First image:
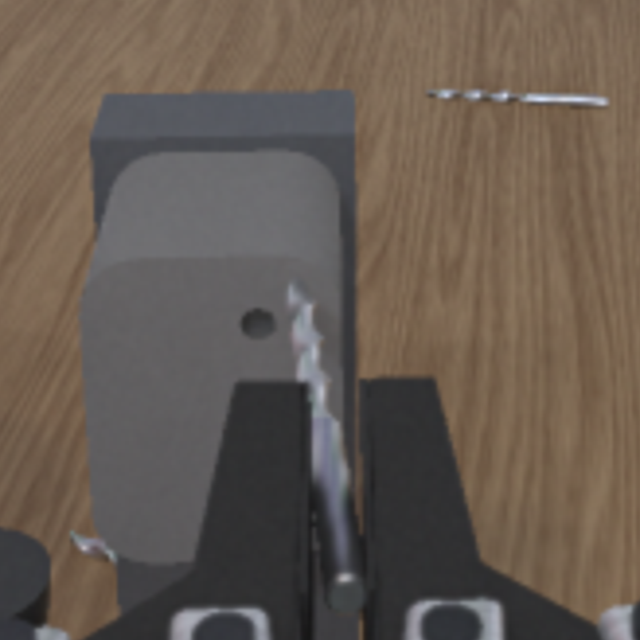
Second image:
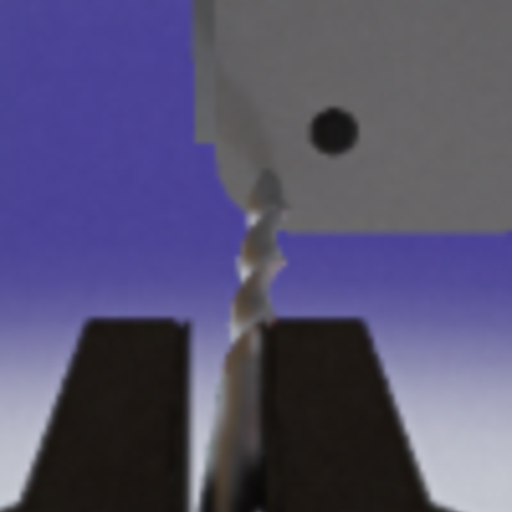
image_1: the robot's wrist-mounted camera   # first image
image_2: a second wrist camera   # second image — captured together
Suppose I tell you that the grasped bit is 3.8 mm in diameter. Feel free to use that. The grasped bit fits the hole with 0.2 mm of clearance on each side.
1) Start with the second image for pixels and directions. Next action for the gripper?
Swing the grasped bit's back end 5° right and 4° towards the camera, pivoting on its leading end. Shift the grasped bit 5.6 mm right and 4.2 mm towards the camera. Then slide it straight in.
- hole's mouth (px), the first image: x=258, y=324
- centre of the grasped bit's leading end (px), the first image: x=300, y=291
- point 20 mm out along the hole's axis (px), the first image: x=250, y=419
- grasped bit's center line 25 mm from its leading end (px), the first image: x=315, y=390
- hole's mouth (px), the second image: x=333, y=132
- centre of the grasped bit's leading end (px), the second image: x=272, y=188
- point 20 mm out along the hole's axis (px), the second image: x=346, y=217
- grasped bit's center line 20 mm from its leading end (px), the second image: x=257, y=299
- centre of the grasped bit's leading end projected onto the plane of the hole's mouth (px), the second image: x=272, y=185
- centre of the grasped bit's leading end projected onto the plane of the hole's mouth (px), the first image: x=300, y=287
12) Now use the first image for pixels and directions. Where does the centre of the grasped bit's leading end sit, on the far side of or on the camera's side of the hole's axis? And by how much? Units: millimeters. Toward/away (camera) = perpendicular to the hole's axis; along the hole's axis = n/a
5.1 mm to the camera's side
